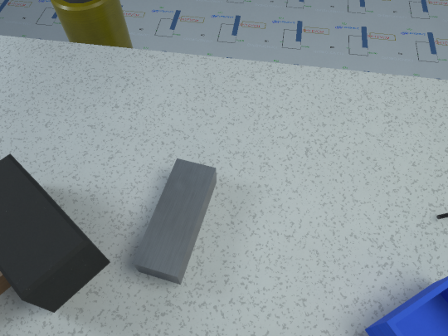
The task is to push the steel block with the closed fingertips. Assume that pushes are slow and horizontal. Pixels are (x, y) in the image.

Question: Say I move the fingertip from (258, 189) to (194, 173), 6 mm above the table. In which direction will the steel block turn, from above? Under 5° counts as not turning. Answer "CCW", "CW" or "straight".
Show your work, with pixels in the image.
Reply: In the image, it goes mostly left.
The center of mass is at (178, 218).
The push's line passes above the center of mass.
Pushing left, above the center of mass, turns it counterclockwise.
Answer: CCW
